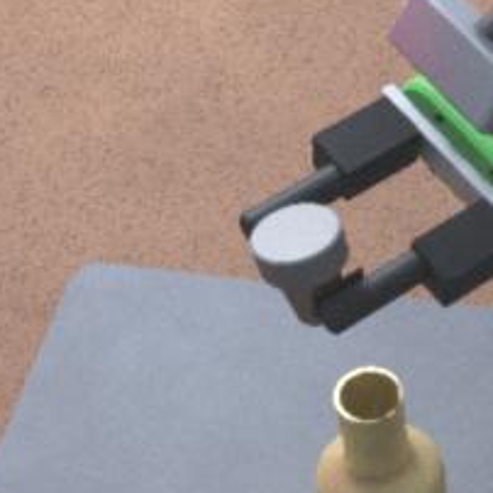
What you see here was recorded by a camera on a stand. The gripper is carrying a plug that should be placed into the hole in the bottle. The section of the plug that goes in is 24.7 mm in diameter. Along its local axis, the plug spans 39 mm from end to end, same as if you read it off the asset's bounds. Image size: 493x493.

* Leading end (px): (321, 309)
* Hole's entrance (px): (368, 395)
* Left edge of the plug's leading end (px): (297, 315)
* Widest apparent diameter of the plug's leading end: 49 px
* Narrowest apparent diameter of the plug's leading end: 31 px
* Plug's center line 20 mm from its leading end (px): (308, 270)
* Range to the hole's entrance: 60.8 cm
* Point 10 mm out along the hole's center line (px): (366, 380)
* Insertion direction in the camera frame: [-0.02, 0.59, 0.81]
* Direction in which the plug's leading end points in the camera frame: [0.13, 0.69, 0.71]
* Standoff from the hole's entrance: 43 mm
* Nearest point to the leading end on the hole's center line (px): (359, 329)
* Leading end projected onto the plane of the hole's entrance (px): (332, 375)
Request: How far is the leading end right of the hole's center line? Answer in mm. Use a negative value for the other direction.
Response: -13
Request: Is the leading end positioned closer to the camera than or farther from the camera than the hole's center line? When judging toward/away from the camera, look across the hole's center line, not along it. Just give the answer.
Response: Farther
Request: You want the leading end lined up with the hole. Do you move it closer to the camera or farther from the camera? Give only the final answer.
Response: Closer
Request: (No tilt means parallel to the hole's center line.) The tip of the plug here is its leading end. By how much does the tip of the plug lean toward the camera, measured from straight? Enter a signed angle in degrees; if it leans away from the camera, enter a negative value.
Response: 10°
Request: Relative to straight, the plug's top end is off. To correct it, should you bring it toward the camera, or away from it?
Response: toward
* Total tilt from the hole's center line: 12 deg
